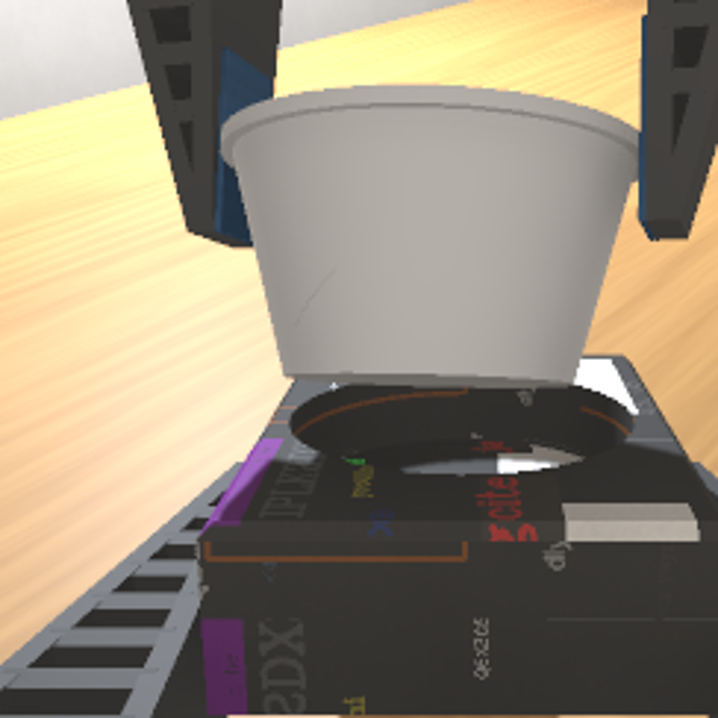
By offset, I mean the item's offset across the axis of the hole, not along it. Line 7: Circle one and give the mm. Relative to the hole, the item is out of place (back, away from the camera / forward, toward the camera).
Forward, toward the camera, 16 mm

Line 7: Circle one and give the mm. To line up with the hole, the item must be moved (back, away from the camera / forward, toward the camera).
Back, away from the camera, 16 mm

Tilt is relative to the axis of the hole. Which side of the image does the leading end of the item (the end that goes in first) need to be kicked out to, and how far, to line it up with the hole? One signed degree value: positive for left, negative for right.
-2°

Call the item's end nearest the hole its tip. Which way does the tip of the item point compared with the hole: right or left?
Left

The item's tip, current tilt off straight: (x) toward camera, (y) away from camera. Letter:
x

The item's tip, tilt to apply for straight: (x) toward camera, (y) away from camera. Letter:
y

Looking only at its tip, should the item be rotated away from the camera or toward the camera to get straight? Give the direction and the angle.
Away from the camera, 18°

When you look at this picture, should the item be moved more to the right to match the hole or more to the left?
right

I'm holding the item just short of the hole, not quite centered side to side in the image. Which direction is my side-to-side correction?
Rightward.

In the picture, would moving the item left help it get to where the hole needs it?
No
